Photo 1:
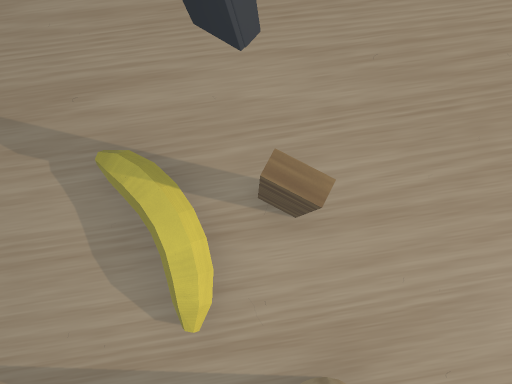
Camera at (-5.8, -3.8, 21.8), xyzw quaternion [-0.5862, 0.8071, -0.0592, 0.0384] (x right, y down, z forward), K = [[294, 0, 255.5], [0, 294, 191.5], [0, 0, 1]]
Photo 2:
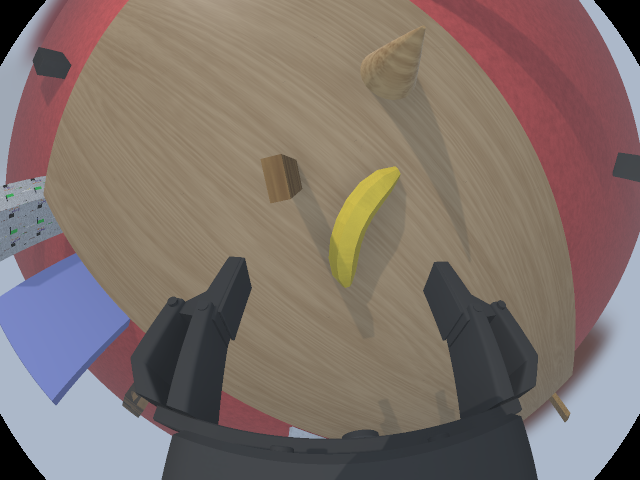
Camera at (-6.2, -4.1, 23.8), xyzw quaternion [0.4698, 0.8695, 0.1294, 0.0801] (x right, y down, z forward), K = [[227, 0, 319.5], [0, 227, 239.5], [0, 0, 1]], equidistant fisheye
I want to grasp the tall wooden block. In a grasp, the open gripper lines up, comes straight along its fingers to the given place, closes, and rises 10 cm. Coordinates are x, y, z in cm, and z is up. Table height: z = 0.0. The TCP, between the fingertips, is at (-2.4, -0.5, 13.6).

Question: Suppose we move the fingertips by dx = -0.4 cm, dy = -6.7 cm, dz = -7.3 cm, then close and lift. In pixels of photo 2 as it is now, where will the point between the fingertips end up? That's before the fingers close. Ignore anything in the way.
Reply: (266, 187)

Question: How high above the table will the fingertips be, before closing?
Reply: 6.4 cm

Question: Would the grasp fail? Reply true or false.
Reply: false
